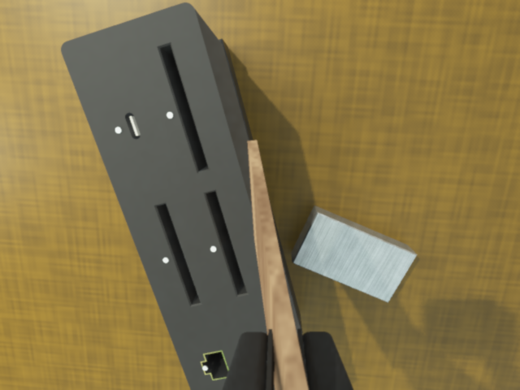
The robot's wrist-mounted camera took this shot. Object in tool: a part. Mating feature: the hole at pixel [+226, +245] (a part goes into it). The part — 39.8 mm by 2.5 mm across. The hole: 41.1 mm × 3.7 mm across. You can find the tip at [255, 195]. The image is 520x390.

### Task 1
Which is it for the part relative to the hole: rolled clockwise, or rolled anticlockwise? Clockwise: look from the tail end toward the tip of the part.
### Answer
clockwise
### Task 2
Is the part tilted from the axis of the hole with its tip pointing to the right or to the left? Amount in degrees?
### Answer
left, 18°
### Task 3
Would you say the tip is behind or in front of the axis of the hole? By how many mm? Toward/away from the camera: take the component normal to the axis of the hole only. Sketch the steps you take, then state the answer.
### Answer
Tip at [255, 195], hole at [226, 245]
Gap along the axis ≈ 13.0 mm
Pushed straight in, it lands at [257, 186]
Its miss has a component of 66.1 px toward the viewer
Scale that way ≈ 2.67 px/mm
Offset = 66.1 / 2.67 = 24.8 mm
Final answer: in front, 24.8 mm
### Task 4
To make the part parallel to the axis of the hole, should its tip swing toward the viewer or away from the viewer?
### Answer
away
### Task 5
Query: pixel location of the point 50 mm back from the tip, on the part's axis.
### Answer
[284, 373]
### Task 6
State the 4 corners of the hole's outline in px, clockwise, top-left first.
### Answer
[205, 193], [215, 191], [247, 293], [237, 295]
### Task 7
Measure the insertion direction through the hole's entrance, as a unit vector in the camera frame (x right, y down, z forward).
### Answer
[0.05, -0.24, 0.97]
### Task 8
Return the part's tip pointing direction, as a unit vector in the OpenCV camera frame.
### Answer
[-0.12, -0.67, 0.73]
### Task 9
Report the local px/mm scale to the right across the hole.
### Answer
2.7
